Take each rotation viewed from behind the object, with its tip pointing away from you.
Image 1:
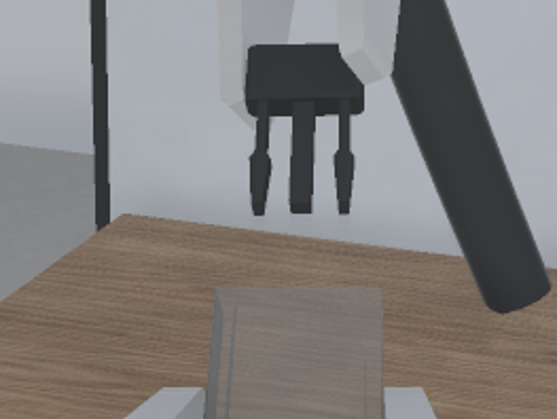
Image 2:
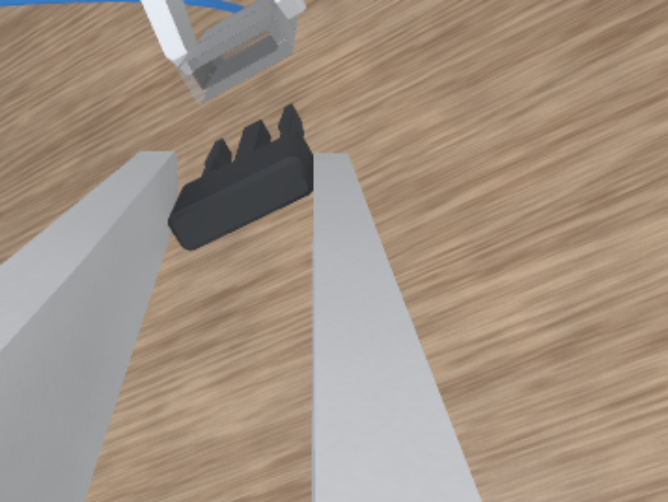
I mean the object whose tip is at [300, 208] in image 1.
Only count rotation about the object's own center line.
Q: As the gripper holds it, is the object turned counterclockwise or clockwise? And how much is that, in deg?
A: 28° counterclockwise
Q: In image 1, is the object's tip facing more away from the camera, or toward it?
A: Toward
